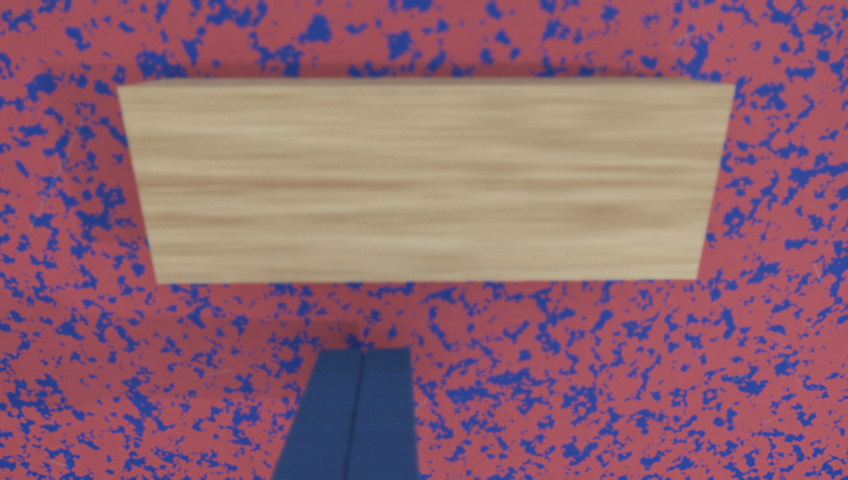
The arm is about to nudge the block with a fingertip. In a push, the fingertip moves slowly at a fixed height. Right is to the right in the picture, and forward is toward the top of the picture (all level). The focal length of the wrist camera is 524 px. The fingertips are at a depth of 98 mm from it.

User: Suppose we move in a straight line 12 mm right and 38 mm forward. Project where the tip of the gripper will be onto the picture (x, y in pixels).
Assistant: (430, 192)

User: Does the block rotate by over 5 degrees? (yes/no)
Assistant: no

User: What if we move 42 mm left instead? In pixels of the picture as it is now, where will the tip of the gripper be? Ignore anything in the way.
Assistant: (139, 390)
